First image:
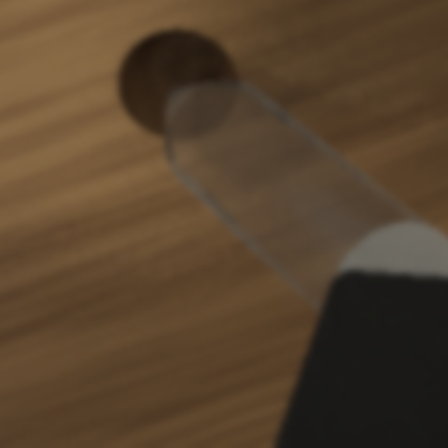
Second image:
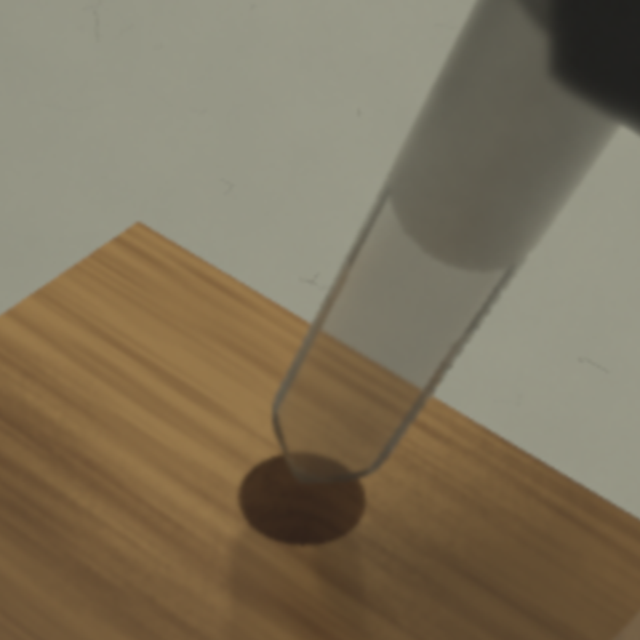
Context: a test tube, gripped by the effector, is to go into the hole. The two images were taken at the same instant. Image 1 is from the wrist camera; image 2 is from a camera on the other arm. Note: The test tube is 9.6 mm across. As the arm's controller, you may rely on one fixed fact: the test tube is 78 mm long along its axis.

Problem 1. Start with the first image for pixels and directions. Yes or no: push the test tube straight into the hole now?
No. Tilt the test tube's back end 22° left and 3° away from the camera, pivoting on its tip. Then slide it straight in.
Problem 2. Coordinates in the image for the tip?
(180, 100)
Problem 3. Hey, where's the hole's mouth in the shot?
(178, 84)
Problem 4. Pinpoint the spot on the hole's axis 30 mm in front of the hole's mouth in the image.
(172, 243)
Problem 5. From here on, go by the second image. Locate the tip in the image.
(306, 469)
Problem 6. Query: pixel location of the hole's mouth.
(302, 498)
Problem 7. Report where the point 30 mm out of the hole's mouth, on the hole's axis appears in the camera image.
(323, 187)
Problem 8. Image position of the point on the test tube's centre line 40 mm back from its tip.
(476, 185)
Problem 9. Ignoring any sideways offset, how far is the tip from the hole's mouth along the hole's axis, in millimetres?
3.5 mm
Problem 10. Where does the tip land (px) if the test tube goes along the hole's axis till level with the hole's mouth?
(303, 500)
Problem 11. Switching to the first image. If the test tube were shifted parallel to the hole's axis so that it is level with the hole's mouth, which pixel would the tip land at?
(181, 84)
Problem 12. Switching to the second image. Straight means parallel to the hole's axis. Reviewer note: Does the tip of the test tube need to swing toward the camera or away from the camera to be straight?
The tip needs to swing 19° toward the camera.
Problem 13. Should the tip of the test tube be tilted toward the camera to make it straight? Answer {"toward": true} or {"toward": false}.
{"toward": true}
